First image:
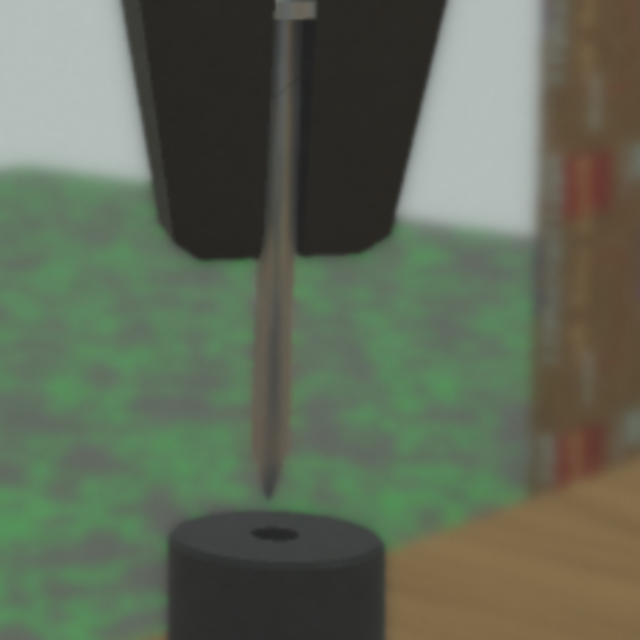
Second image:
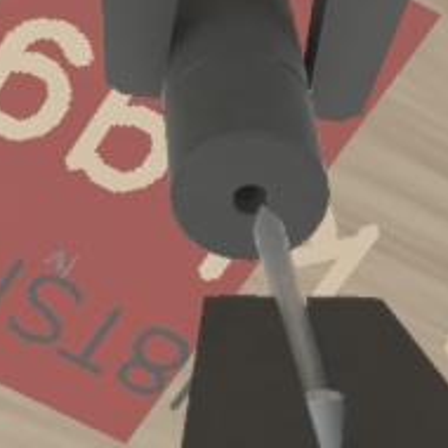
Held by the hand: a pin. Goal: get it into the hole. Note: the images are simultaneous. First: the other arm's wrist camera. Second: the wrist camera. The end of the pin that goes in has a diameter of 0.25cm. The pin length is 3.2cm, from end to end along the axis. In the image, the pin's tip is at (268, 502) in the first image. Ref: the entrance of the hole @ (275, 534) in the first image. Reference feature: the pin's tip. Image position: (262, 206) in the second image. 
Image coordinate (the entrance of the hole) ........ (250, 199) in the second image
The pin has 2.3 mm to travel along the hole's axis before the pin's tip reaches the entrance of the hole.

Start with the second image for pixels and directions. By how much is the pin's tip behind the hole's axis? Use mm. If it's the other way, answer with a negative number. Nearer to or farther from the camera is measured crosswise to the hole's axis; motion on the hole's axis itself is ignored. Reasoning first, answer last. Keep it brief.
The second image: leading end at (262, 206), hole at (250, 199)
The first image: leading end at (268, 502), hole at (275, 534)
Let g be the gap along the axis, d the offset away from the second image's camera, and s the offset to the right in the second image
s ≈ 0.9 mm
In the second image it looks 0.7 mm out along the axis: 0.61 g + 0.8 d = 0.7
In the first image it looks 1.9 mm out along the axis: 0.97 g + 0.23 d - 0.11 s = 1.9
Solving: g = 2.3 mm, d = -0.9 mm
Final answer: -0.9

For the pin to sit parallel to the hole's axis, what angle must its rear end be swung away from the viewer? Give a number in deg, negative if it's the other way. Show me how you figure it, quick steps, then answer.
If it were straight, the pin would be seen about 38° from end-on
It's seen about 29° from end-on
Its rear end leans 38 - 29 = 9° toward the viewer, so its leading end points away from the viewer
Final answer: 9

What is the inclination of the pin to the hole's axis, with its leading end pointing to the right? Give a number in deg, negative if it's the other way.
-3
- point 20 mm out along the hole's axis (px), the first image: (278, 215)
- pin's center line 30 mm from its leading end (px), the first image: (282, 27)
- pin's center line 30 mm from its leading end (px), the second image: (318, 417)
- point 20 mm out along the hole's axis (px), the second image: (273, 363)
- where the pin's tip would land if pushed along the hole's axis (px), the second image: (260, 189)
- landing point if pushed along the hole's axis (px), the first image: (268, 538)
